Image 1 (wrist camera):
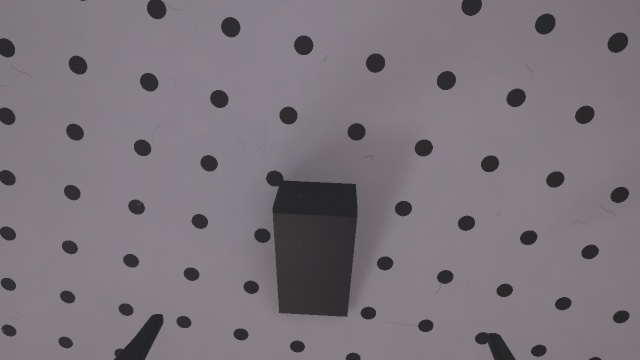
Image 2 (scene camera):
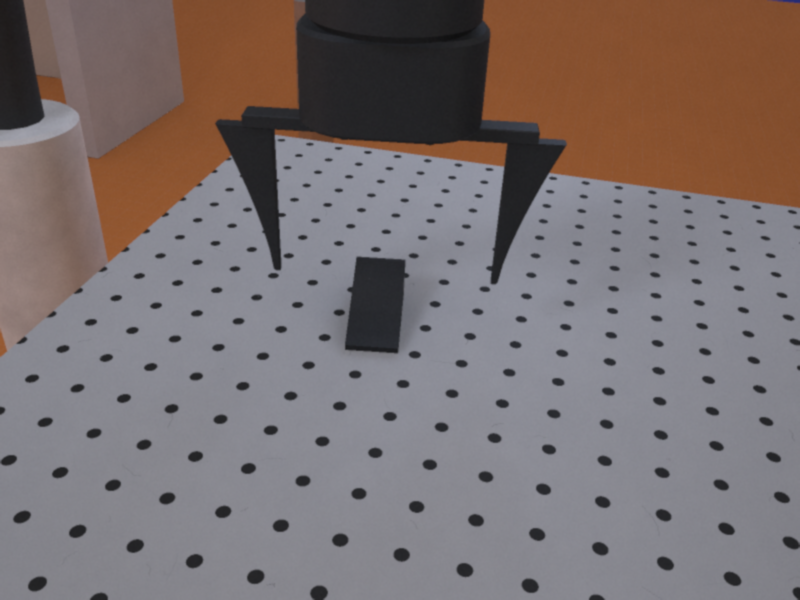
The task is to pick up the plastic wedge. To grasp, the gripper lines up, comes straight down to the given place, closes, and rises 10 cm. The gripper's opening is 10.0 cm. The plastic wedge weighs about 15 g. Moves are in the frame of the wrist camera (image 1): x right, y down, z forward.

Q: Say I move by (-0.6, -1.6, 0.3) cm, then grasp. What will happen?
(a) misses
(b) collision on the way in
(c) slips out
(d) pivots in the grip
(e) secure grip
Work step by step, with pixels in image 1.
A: Open fingertips: (147, 263) and (464, 281)
Their height above the table: 2.3 cm
Way in: clear.
Between the pads: nothing. They close 0.8 cm short of it.
Answer: a

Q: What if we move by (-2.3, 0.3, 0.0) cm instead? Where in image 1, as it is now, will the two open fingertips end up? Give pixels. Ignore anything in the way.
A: (88, 328) and (411, 346)

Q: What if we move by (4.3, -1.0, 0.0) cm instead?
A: (301, 286) and (627, 304)
